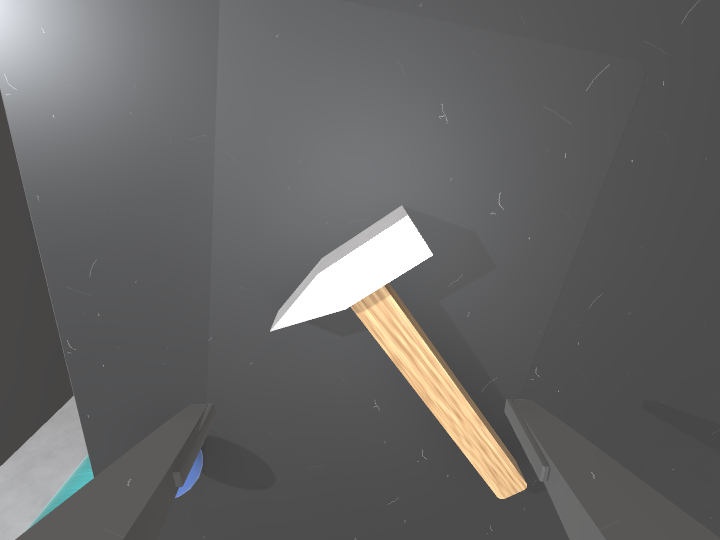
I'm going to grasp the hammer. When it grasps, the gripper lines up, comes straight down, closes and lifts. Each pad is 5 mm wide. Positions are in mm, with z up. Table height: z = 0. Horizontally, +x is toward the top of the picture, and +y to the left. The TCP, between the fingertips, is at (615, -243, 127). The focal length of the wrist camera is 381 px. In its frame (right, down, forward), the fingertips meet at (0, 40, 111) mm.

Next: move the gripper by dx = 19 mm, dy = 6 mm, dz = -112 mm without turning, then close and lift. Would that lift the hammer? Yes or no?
No

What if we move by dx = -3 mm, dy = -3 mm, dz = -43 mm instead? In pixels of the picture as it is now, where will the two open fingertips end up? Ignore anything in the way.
(260, 340) and (471, 337)

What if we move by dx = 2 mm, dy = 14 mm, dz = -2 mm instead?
(170, 397) and (455, 393)

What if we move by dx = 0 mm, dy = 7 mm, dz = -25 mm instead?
(219, 359) and (457, 355)

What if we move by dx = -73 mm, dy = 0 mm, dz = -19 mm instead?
(256, 520) and (463, 517)
